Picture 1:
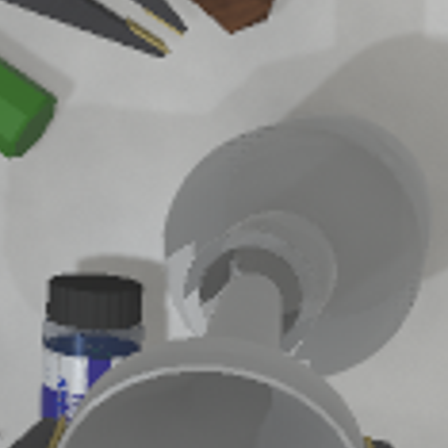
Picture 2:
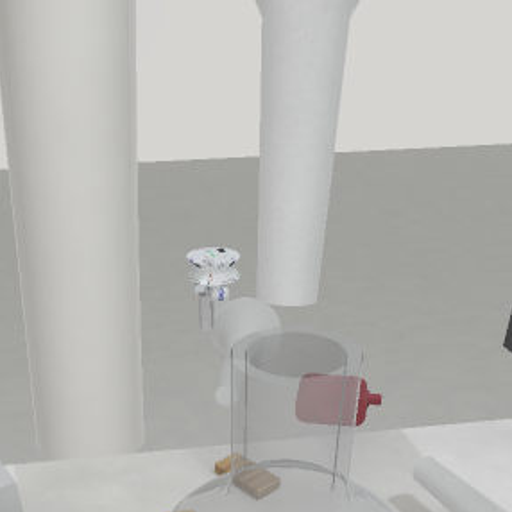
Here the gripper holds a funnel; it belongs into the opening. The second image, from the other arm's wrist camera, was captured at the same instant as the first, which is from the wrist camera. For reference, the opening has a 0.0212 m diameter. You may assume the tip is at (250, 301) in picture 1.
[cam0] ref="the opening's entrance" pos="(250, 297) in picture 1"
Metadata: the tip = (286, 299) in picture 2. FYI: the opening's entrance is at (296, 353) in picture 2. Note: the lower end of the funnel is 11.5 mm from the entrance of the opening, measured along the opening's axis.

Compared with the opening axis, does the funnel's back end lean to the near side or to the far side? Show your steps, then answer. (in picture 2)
If it were straight, the funnel would be seen about 68° from end-on
It's seen about 79° from end-on
Its back end leans 79 - 68 = 11° to the far side, so its tip points to the near side
=> far side
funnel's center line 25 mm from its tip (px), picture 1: (240, 348)
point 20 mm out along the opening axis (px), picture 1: (230, 317)
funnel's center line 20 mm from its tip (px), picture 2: (293, 191)
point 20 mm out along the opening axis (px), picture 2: (301, 258)
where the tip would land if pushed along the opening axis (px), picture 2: (284, 352)
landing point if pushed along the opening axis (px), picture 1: (260, 290)
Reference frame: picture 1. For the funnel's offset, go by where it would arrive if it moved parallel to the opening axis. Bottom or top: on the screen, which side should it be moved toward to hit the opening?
bottom
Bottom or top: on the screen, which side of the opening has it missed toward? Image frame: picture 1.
top
